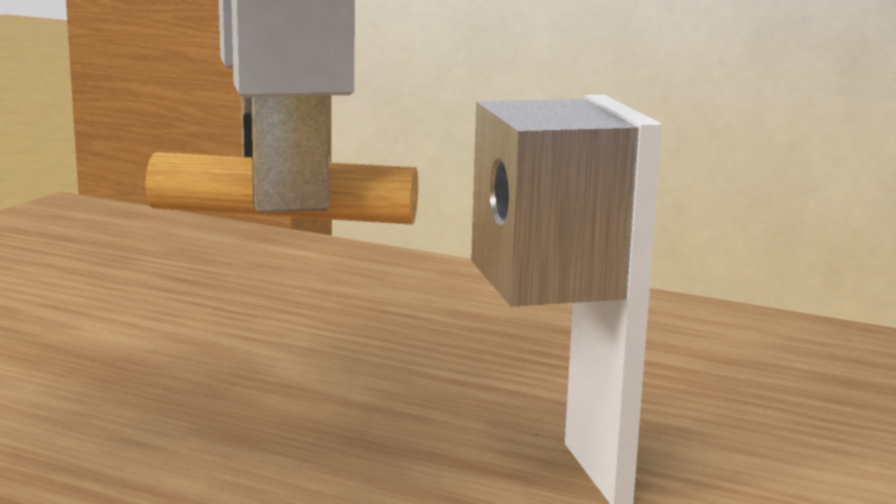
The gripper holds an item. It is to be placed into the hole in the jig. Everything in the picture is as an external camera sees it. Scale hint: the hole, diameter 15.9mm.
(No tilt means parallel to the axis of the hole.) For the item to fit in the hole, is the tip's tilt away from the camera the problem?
No
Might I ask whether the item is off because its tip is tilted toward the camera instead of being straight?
Yes
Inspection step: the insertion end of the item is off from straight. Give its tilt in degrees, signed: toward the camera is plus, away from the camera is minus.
20°
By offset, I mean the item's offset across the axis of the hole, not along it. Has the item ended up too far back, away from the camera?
No
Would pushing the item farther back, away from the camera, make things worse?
No
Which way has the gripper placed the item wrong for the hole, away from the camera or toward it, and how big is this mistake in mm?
Toward the camera, 3 mm.
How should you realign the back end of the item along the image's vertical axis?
Tilt it down
